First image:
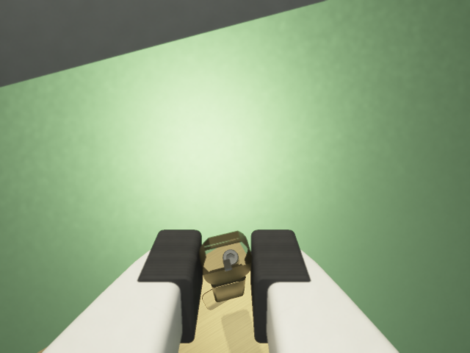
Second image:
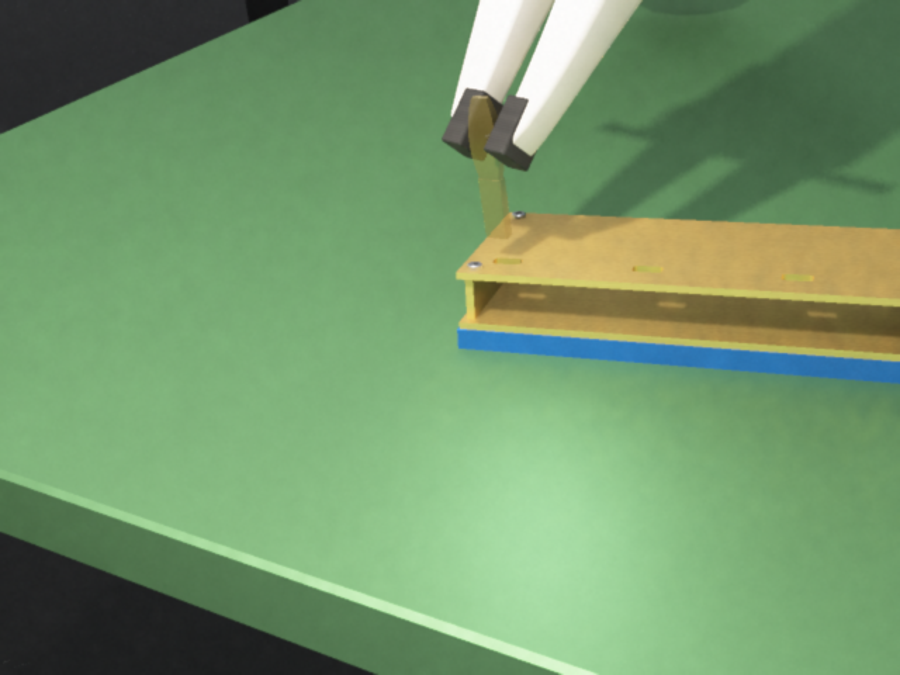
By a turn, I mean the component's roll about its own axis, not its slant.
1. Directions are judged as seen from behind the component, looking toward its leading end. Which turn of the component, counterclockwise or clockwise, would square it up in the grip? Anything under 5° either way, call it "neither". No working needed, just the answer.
clockwise
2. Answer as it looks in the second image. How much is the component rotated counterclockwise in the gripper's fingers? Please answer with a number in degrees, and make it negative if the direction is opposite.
14
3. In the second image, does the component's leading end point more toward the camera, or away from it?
away
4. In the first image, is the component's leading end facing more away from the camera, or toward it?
away
